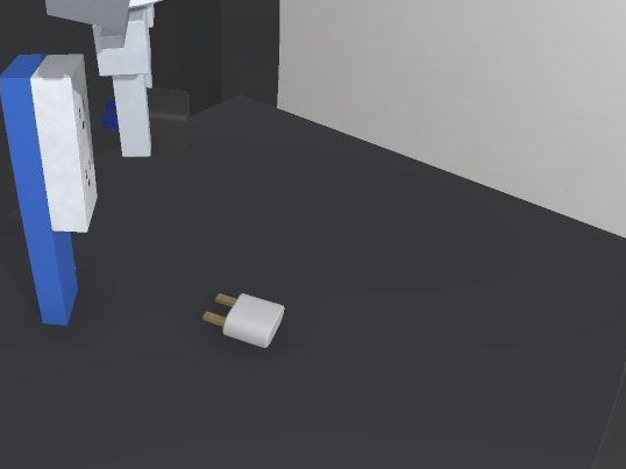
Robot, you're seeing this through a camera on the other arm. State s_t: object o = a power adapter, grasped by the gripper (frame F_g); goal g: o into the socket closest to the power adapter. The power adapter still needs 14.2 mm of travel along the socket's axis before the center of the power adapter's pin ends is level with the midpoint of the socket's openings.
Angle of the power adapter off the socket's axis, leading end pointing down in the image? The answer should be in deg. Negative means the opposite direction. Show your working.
Leading end at [104, 117]
50 mm back along its center line: [183, 125]
If it were straight, that would be at [183, 115]
The difference has a component of 9.2 px down in the image
At about 1.61 px/mm, that's 9.2 / 1.61 = 5.7 mm
Its back end leans asin(5.7 / 50) = 7° that way, so its leading end points up in the image
=> -7
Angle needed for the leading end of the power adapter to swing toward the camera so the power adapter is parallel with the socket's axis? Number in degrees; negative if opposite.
-3
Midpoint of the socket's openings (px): [82, 116]
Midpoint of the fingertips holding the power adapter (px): [139, 132]
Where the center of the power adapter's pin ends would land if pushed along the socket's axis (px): [82, 117]
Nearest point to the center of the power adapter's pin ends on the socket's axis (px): [104, 116]
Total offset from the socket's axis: 2.0 mm
